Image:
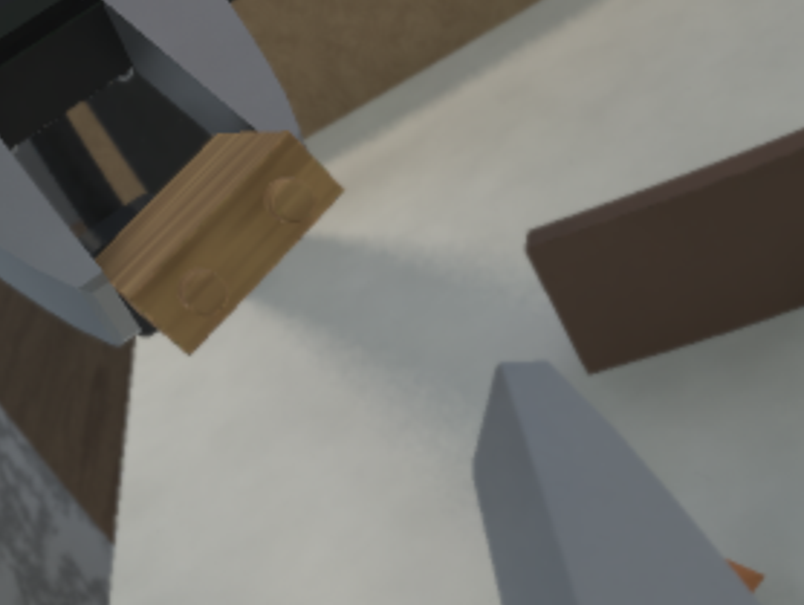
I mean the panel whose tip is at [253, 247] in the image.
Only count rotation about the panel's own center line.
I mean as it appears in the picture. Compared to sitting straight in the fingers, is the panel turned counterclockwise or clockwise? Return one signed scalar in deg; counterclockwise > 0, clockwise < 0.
11
